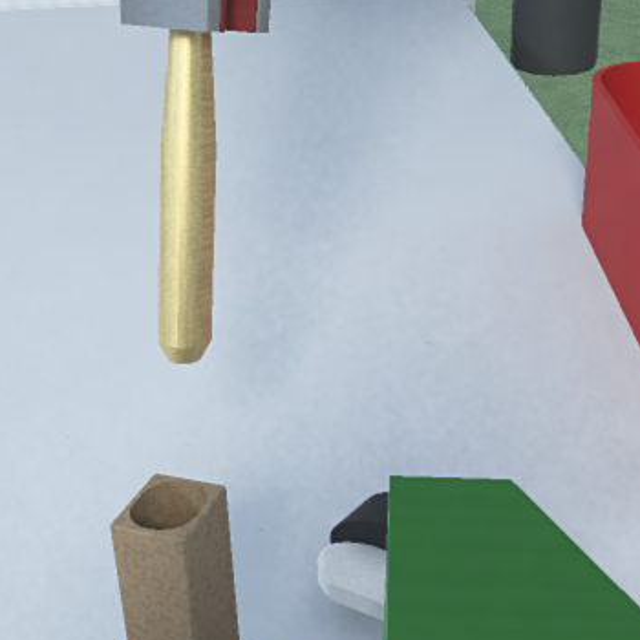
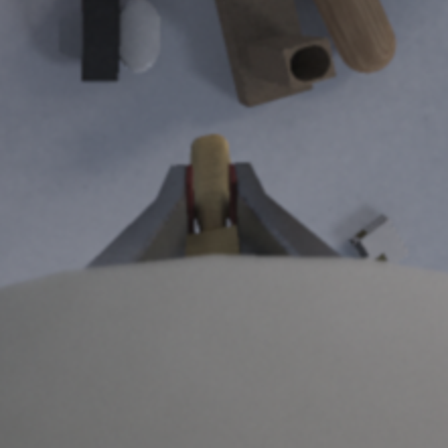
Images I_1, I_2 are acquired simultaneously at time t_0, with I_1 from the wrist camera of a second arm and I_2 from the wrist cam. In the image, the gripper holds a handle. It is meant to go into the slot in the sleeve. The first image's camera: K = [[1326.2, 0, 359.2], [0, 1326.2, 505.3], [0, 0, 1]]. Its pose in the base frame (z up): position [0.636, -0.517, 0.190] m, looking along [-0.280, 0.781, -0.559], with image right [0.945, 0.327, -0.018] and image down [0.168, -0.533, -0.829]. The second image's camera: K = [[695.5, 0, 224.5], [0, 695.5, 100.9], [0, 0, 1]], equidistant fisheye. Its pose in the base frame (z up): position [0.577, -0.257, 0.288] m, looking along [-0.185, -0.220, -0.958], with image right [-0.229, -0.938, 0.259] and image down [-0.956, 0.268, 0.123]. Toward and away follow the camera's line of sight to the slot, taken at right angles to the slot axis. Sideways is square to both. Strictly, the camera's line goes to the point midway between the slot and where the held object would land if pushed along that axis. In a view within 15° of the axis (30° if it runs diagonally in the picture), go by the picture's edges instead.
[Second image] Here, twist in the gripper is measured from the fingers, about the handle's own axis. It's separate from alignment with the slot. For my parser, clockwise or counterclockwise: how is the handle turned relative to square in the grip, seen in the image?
counterclockwise
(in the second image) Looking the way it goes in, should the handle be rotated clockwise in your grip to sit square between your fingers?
Yes
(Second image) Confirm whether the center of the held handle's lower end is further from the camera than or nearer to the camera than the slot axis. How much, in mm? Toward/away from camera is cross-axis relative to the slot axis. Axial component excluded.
24.6 mm nearer
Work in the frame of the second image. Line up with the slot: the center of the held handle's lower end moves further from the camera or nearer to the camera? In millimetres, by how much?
24.6 mm further
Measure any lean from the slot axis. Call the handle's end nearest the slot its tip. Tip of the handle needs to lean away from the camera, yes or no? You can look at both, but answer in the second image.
No
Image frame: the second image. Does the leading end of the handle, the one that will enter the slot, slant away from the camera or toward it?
away
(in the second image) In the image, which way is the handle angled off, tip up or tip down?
Tip up
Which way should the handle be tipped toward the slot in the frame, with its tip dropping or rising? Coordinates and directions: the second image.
dropping
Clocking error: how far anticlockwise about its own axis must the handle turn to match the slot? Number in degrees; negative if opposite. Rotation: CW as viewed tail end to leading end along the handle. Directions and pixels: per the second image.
+2
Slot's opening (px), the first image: x=168, y=504
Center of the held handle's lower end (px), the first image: x=184, y=359
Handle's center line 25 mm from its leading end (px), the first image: x=186, y=237
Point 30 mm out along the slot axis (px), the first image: x=151, y=354
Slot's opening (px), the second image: x=310, y=63
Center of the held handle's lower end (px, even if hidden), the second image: x=209, y=145
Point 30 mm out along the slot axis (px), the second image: x=345, y=70
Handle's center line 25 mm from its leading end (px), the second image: x=210, y=164
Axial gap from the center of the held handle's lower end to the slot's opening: 4.8 mm
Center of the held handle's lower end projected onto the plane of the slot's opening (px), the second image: x=206, y=142
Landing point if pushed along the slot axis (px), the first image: x=186, y=379
